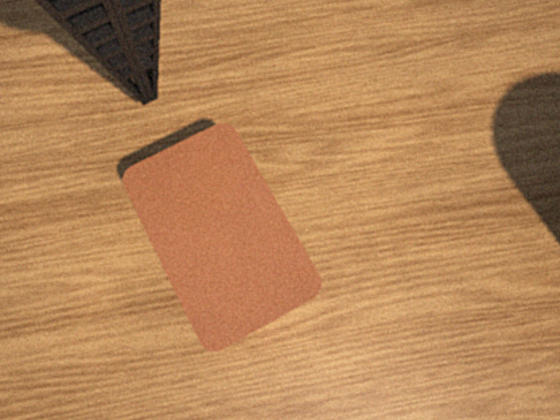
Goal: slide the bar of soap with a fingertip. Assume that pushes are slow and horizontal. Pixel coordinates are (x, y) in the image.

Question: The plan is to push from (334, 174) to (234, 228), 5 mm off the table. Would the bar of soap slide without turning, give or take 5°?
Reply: Yes.
